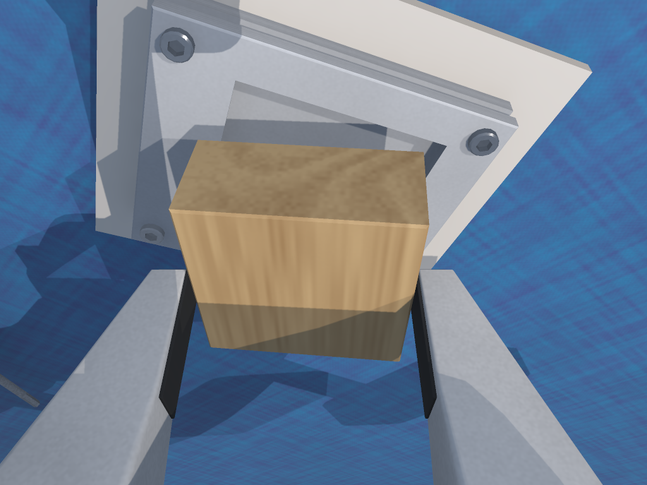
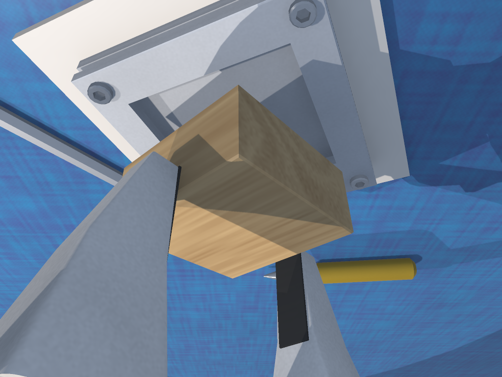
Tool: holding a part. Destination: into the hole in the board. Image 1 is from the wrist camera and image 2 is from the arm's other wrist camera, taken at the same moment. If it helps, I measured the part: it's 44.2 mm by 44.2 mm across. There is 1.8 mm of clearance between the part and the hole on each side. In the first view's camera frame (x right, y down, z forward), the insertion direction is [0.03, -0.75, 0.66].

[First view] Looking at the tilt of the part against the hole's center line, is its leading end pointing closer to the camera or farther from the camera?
farther

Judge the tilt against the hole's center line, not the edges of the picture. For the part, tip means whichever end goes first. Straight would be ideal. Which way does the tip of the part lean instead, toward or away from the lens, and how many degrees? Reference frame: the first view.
Away from the lens, 1.5°
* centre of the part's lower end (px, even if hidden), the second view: (234, 168)

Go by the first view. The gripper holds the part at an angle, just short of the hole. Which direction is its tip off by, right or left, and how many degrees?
Right, 3.2 degrees

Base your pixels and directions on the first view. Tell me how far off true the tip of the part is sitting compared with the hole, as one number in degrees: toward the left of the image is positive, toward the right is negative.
-3.2°
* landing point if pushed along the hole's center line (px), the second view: (235, 138)
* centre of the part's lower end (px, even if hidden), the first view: (311, 224)
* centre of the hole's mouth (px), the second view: (240, 136)

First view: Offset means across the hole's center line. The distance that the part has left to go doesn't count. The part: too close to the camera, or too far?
Too close

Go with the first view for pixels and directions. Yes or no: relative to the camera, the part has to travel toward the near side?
No
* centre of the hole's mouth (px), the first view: (311, 192)
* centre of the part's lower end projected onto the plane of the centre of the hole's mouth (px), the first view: (313, 186)
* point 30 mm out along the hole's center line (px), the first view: (305, 292)
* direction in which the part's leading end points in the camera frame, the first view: [0.09, -0.73, 0.68]

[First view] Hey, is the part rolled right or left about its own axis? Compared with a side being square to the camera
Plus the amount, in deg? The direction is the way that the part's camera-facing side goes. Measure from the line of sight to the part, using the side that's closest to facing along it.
6.6° left

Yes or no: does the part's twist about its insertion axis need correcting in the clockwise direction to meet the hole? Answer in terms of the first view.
Yes

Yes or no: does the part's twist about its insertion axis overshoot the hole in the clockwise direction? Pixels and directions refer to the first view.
No
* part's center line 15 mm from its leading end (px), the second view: (234, 213)
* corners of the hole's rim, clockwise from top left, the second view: (128, 104), (290, 43), (336, 163), (207, 198)
